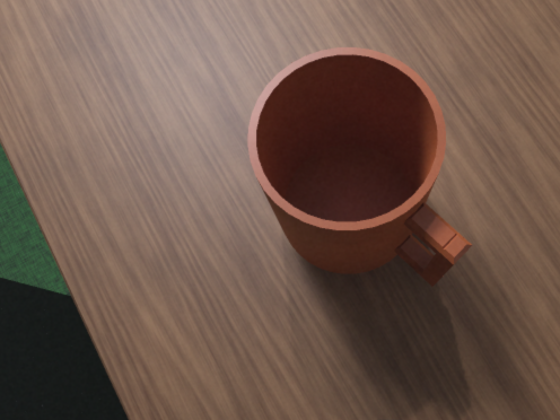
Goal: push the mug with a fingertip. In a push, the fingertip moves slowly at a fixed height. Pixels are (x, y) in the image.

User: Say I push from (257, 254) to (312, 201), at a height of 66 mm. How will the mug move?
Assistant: It slides along with almost no turn.
